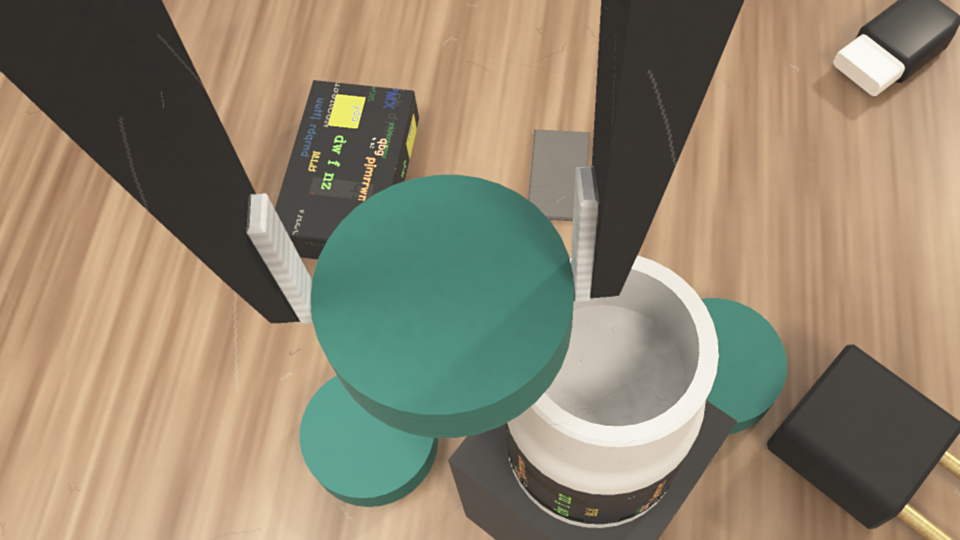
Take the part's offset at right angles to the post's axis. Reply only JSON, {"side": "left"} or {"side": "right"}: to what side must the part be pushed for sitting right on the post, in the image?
{"side": "right"}

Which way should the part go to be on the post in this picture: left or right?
right

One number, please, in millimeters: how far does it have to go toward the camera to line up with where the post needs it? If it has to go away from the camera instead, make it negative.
-1.1 mm
